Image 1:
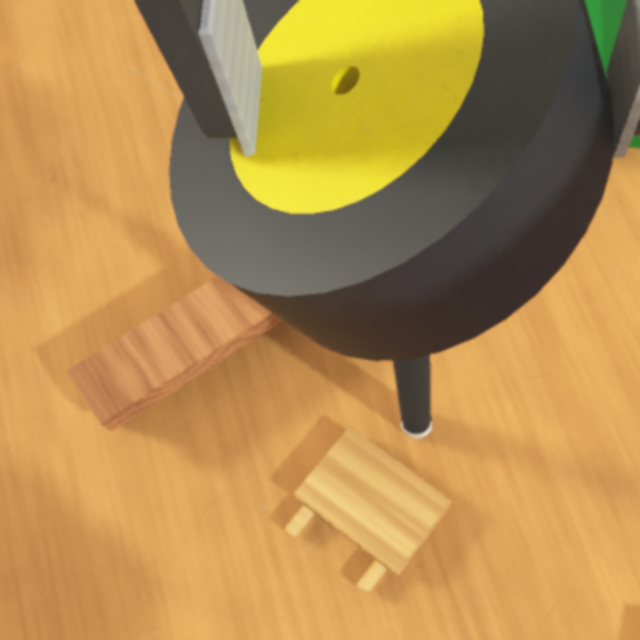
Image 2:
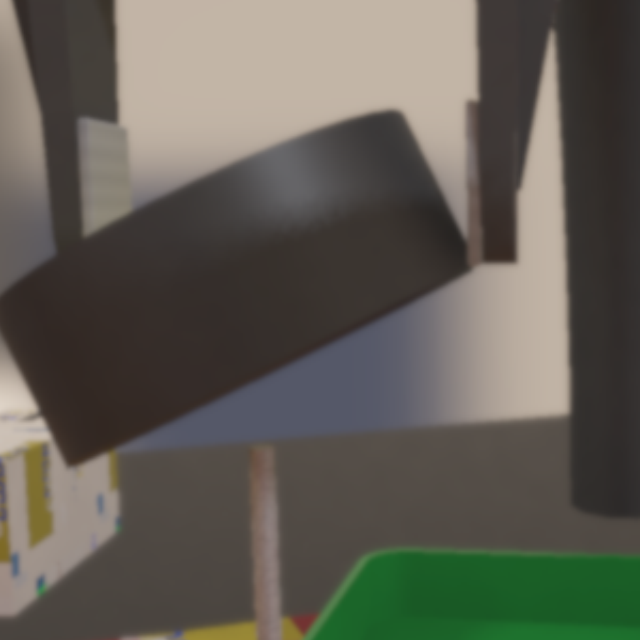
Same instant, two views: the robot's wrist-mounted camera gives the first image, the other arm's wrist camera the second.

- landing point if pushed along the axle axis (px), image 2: (279, 458)
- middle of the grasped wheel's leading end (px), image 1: (421, 183)
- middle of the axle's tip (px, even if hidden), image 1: (398, 192)
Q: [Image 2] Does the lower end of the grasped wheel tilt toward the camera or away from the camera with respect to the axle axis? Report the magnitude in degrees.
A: 6° toward
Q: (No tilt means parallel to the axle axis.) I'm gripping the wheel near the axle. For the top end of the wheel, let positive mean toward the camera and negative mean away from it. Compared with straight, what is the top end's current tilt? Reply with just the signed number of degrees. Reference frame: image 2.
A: -6
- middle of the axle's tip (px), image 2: (261, 447)
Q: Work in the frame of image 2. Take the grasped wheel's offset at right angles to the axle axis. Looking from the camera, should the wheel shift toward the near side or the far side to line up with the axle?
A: Far side
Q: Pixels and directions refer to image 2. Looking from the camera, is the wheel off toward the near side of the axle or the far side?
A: Near side
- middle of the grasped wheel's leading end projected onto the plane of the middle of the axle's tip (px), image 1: (422, 230)
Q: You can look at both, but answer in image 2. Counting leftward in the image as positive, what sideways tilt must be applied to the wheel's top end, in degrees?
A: -24°
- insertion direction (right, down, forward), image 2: [0.03, 0.99, 0.10]
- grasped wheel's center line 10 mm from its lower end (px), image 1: (386, 135)
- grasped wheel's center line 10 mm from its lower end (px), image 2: (237, 289)
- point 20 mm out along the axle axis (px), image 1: (390, 90)
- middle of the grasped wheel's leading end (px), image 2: (276, 367)
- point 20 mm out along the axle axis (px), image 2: (255, 284)
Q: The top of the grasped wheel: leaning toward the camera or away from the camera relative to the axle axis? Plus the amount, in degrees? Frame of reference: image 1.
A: 1° away
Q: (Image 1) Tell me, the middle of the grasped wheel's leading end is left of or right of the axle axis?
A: right
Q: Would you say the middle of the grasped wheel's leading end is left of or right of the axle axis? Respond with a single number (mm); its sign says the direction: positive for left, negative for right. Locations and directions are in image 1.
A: -3.4
